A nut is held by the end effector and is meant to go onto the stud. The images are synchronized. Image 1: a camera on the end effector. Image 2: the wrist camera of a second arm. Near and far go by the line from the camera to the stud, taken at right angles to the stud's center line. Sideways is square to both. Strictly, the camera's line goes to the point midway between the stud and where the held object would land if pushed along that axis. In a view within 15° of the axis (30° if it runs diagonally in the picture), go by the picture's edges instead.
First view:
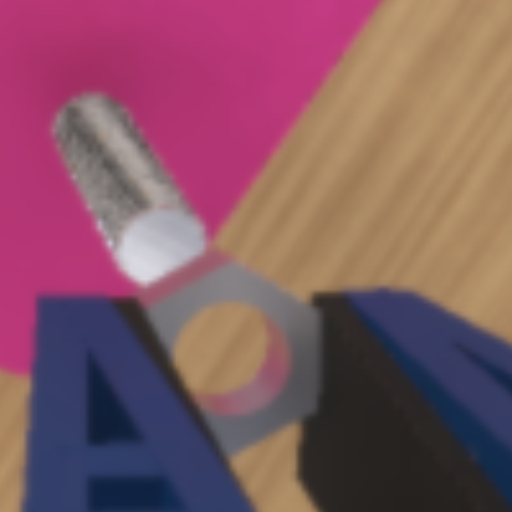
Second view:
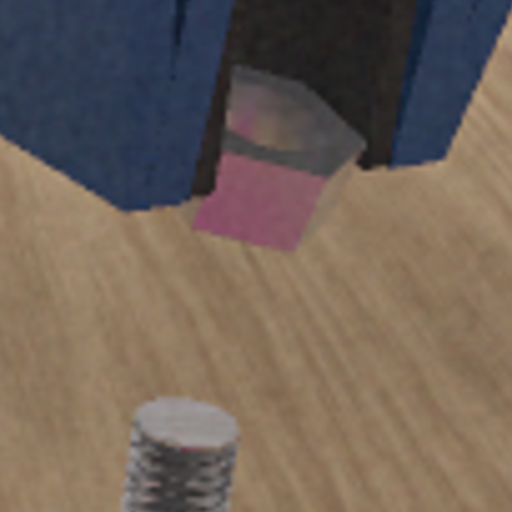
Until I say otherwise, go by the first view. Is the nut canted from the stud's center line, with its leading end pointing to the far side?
Yes
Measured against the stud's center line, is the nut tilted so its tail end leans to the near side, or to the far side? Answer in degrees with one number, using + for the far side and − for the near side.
-16
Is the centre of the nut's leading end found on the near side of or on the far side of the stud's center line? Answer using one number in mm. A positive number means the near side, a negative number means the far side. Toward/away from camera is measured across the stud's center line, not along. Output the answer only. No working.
1
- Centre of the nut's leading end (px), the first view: (212, 340)
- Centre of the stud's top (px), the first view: (162, 248)
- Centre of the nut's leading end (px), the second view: (230, 194)
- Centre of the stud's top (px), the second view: (187, 420)
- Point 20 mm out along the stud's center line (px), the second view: (234, 78)
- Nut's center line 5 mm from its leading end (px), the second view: (264, 117)
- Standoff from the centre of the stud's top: 13 mm
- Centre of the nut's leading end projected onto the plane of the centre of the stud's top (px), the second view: (198, 421)
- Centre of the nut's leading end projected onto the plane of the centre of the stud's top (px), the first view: (154, 243)
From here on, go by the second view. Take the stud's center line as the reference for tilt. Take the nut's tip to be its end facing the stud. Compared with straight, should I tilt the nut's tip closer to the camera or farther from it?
Closer to the camera.
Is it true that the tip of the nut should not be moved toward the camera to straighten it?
No
